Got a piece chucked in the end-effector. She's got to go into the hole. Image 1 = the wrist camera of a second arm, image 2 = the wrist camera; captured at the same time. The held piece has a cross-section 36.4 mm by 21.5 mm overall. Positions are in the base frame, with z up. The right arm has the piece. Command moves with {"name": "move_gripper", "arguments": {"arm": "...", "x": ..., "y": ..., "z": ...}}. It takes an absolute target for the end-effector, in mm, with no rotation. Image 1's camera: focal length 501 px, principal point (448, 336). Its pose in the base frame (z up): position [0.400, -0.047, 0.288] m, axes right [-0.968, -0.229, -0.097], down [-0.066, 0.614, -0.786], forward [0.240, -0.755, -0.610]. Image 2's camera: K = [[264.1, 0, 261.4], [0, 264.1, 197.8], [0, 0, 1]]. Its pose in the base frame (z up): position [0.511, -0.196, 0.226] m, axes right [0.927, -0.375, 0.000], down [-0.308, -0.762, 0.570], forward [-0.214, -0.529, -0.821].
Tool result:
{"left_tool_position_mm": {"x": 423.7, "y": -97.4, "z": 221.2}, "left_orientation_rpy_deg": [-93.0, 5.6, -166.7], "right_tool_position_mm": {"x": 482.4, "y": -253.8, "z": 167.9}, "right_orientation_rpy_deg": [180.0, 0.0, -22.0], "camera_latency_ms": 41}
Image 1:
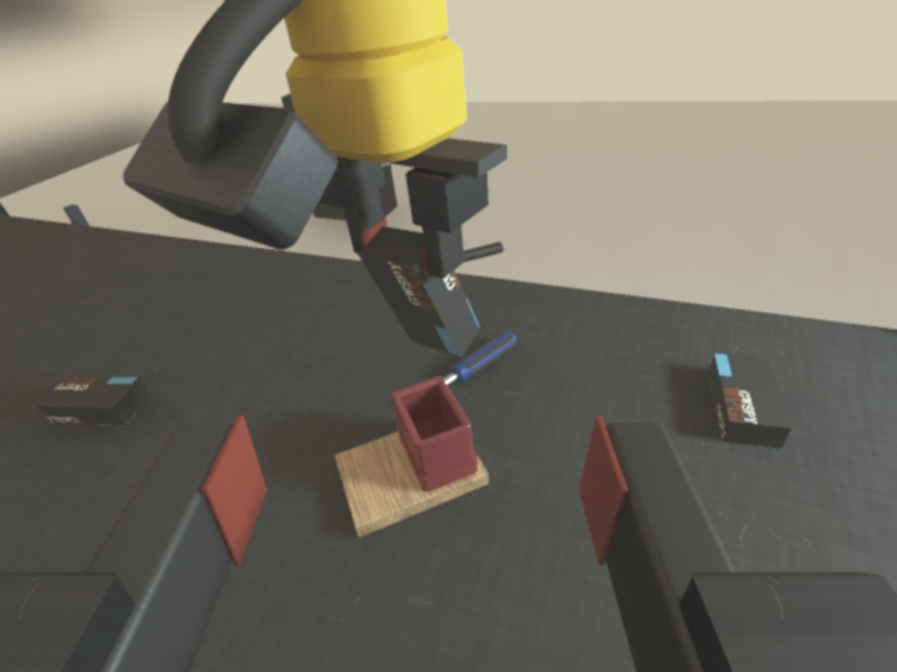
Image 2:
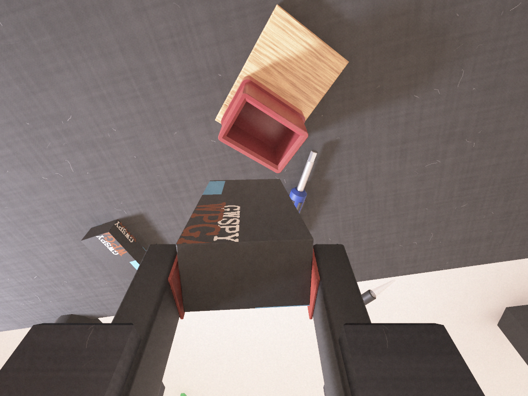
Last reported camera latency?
41 ms
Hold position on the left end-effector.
{"name": "move_gripper", "arguments": {"arm": "left", "x": 423.7, "y": -97.4, "z": 221.2}}
